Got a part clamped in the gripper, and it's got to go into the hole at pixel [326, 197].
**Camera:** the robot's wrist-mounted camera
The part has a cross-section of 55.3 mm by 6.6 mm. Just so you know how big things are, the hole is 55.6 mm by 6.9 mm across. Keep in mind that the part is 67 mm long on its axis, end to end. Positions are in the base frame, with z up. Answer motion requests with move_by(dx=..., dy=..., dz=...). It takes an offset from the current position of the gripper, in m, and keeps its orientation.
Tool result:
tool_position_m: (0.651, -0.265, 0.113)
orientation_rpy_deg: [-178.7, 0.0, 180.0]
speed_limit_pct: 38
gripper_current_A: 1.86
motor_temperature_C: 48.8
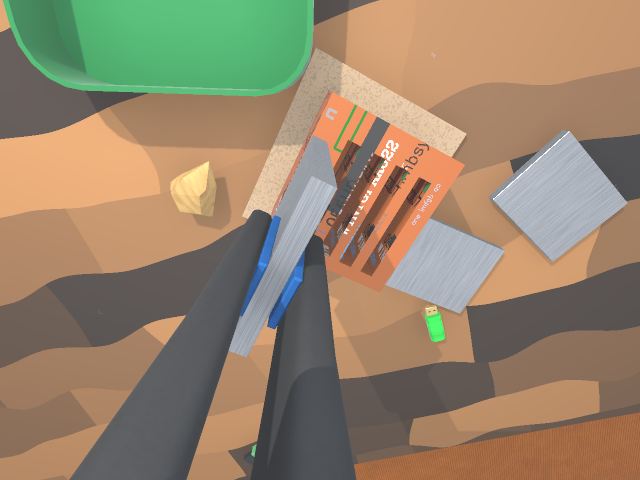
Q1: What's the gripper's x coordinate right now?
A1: 0.651

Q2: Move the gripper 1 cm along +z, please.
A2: move_by(dx=0.000, dy=0.000, dz=0.010)

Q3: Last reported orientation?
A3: [-178.7, 0.0, 180.0]
